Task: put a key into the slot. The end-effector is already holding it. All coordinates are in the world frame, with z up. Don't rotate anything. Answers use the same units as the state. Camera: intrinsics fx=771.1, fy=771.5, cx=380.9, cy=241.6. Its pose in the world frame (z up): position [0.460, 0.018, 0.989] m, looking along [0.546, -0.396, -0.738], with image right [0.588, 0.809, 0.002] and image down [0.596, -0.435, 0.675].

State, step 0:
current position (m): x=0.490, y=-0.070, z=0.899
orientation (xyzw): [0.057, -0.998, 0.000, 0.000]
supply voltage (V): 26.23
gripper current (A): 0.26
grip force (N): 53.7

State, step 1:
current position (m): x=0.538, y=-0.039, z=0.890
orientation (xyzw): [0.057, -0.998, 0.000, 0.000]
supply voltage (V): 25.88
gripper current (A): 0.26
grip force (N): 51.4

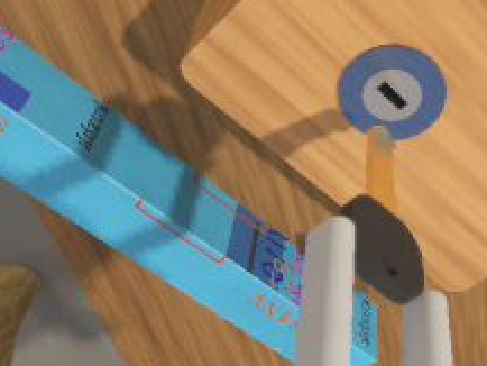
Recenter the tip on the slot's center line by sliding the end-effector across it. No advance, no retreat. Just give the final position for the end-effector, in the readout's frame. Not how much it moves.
x=0.538, y=-0.036, z=0.890
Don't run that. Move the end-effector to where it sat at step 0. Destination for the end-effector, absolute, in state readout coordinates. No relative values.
x=0.490, y=-0.070, z=0.899
